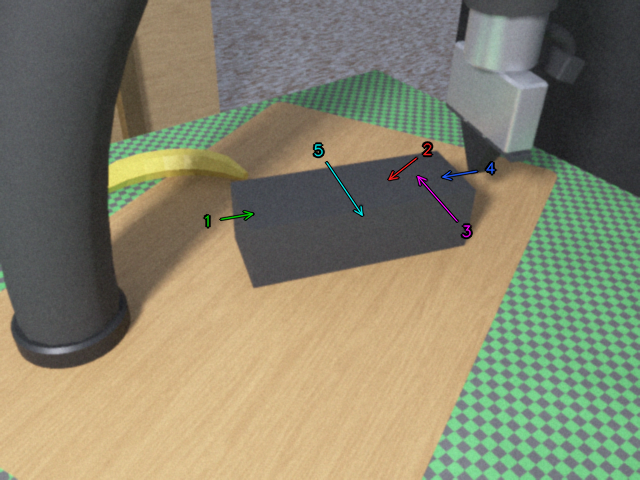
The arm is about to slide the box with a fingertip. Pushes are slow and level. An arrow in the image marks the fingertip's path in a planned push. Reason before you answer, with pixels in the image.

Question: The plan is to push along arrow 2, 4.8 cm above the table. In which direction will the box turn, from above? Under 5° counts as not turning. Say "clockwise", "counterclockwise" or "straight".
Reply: Center of mass: (351, 214)
Path: (416, 158) to (389, 179)
Looking along the push, its line passes 0.7 cm left of the center of mass.
Pushing on the left turns it clockwise.
Answer: clockwise
